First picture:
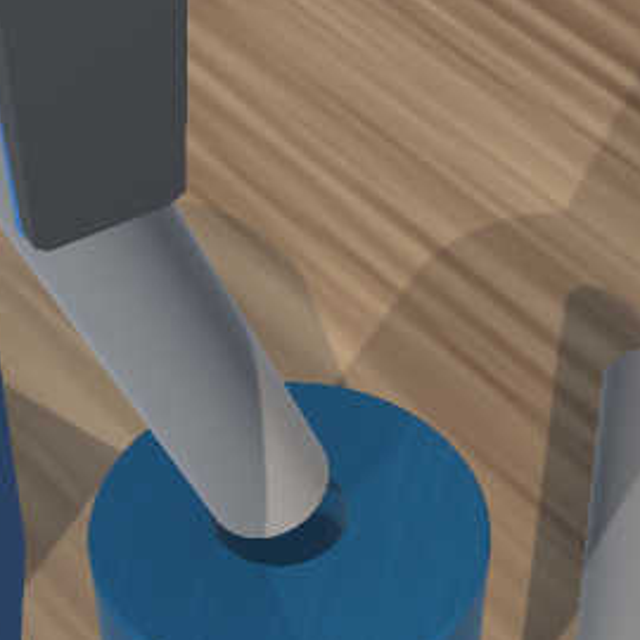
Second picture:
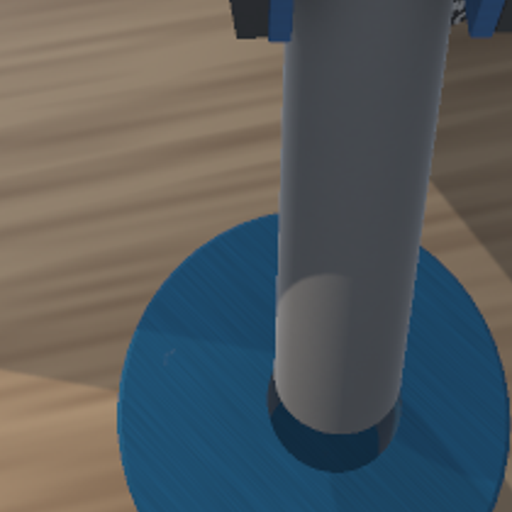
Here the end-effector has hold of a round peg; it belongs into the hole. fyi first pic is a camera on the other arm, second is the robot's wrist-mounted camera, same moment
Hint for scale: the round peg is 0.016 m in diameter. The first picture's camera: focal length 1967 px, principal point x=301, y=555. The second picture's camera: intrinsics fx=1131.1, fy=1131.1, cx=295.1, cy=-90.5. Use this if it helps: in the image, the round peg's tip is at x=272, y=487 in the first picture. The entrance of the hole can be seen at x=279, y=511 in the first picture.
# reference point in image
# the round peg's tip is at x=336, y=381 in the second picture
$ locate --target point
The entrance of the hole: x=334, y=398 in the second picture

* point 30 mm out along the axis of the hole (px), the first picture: x=275, y=347
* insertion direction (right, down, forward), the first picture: [0.01, 0.62, 0.79]
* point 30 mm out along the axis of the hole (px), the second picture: x=351, y=337
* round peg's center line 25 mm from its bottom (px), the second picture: x=347, y=255
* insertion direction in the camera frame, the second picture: [-0.03, 0.57, 0.82]
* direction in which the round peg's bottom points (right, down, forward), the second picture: [-0.03, 0.82, 0.57]
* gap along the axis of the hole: 5.2 mm
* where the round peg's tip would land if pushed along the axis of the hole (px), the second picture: x=334, y=391
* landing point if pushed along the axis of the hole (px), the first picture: x=273, y=514
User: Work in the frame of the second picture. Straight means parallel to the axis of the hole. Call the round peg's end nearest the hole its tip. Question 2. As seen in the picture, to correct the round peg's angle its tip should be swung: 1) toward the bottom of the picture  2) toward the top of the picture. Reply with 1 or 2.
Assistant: 2
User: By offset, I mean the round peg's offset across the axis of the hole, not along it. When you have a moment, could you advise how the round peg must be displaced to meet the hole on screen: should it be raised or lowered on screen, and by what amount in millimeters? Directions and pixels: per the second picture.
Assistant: Lowered, 0.9 mm
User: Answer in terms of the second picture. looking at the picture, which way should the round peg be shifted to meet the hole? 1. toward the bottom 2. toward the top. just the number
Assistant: 1
